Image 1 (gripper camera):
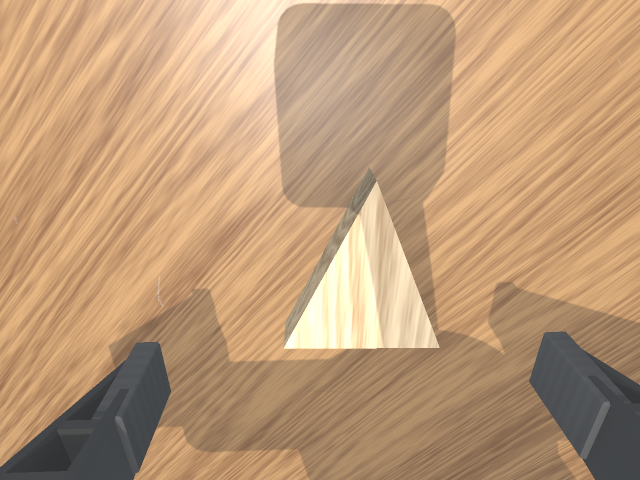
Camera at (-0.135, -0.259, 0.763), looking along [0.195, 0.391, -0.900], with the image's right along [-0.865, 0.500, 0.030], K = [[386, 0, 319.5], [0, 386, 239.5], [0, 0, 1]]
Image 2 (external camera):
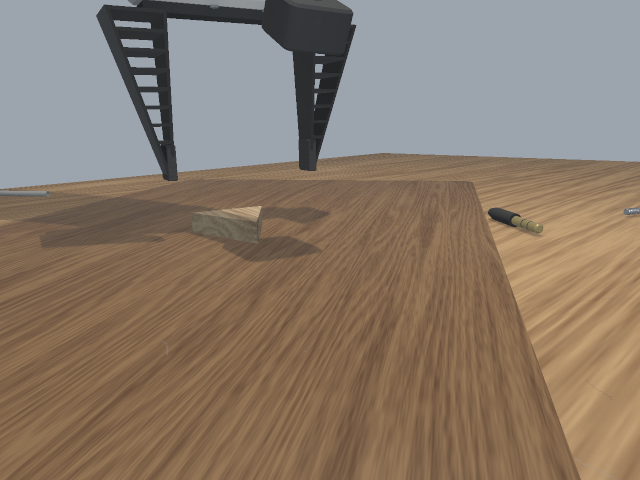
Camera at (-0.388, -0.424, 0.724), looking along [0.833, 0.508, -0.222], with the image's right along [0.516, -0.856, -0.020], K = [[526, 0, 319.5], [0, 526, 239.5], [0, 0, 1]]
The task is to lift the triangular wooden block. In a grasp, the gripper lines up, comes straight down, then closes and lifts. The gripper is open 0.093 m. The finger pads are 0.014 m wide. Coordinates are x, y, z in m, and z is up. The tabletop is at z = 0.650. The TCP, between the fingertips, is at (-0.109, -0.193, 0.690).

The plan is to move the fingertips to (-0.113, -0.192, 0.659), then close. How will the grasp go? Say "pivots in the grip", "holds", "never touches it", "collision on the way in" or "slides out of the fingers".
holds

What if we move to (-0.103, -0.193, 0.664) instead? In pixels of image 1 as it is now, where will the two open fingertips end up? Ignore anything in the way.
(180, 314) and (476, 307)

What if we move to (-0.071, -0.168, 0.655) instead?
(162, 383) and (409, 376)

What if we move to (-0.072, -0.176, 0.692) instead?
(99, 467) and (430, 456)
